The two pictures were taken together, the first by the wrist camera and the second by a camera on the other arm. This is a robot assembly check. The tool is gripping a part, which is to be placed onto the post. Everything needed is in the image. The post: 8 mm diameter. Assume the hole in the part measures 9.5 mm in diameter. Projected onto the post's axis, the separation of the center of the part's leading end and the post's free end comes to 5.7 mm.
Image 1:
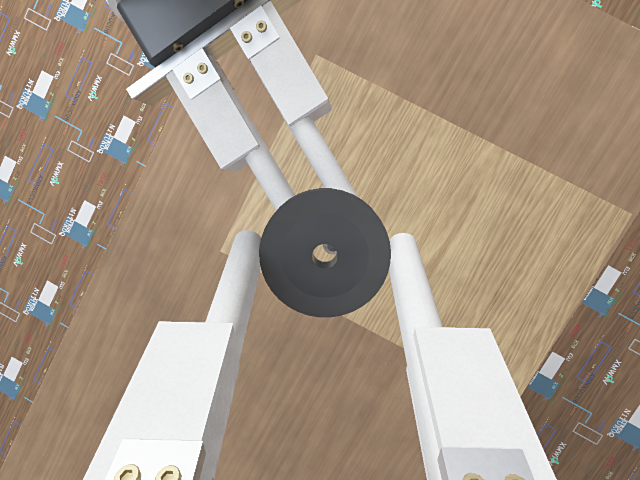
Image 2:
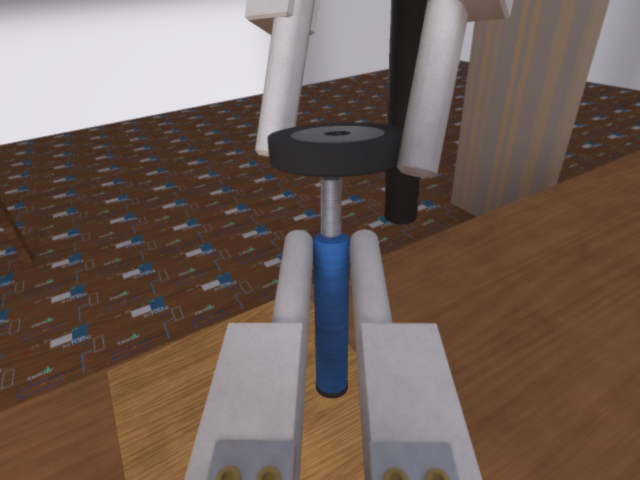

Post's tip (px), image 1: (332, 246)
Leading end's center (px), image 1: (324, 250)
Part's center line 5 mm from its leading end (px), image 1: (324, 253)
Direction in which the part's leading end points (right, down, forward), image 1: [0.02, -0.23, 0.97]
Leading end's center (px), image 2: (338, 158)
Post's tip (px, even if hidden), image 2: (331, 173)
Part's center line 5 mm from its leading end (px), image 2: (337, 145)
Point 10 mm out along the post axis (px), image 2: (330, 146)
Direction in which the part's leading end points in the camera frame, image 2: [0.04, 0.91, 0.41]
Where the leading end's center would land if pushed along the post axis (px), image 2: (338, 174)
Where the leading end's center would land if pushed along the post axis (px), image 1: (325, 246)
